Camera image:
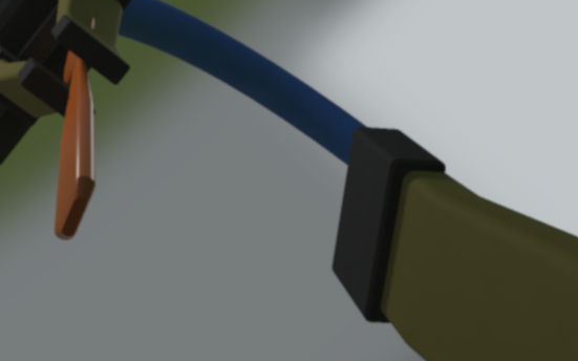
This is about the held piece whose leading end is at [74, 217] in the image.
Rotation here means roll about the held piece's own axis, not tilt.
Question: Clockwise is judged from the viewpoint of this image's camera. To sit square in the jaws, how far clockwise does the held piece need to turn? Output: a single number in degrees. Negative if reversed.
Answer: 18
